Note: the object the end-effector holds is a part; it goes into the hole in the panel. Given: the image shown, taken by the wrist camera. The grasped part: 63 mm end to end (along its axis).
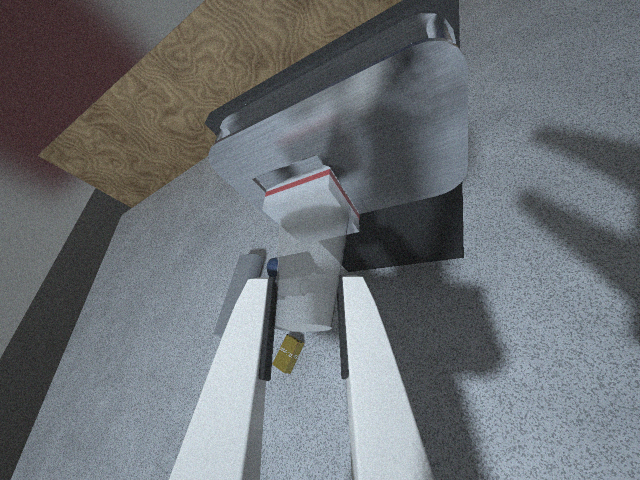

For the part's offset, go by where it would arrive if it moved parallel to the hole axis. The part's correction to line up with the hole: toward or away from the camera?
Away
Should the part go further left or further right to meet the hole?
left
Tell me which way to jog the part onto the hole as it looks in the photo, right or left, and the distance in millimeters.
Left, 6.0 millimeters
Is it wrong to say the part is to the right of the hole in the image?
No
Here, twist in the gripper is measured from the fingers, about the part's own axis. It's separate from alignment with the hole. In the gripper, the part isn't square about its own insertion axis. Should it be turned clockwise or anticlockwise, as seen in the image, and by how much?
clockwise, 28°
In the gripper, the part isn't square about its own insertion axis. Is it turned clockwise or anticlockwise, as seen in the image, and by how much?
anticlockwise, 28°
